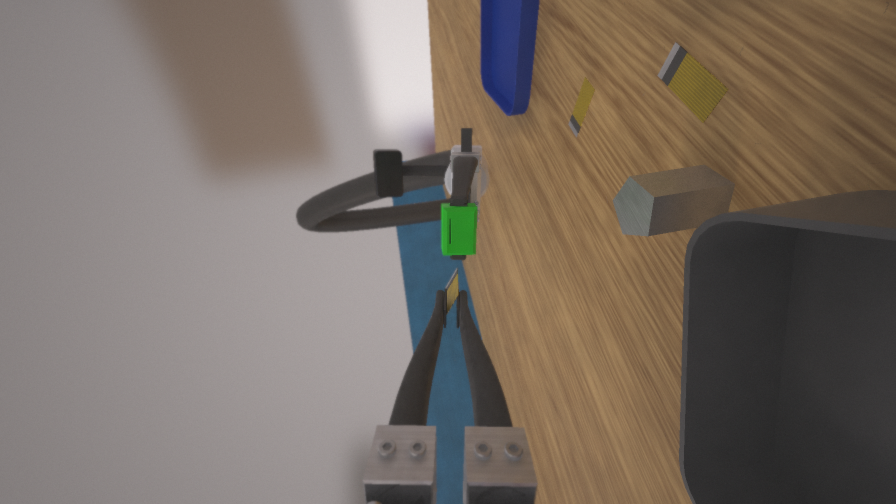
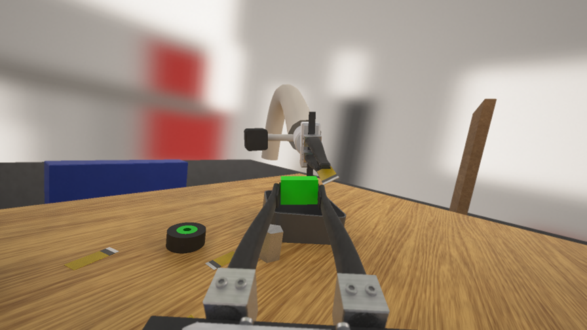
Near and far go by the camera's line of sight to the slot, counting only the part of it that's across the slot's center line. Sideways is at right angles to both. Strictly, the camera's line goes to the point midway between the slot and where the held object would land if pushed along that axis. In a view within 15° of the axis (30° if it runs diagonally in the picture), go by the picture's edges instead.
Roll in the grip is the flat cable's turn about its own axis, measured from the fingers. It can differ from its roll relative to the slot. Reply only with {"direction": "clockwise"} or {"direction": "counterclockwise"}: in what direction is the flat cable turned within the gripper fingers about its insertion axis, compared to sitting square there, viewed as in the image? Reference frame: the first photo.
{"direction": "clockwise"}
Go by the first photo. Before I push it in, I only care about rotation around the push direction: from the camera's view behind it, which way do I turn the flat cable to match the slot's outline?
Counterclockwise
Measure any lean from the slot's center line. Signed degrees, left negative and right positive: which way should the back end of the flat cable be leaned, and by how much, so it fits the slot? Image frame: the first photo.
+5°
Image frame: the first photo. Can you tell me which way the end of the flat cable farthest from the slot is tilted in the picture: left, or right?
Left
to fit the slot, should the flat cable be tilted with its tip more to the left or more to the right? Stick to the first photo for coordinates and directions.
left
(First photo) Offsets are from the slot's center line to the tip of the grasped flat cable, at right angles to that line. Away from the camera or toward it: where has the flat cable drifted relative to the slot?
Away from it
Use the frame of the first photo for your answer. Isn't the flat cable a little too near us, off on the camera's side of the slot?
No
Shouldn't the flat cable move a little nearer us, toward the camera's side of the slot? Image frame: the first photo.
Yes
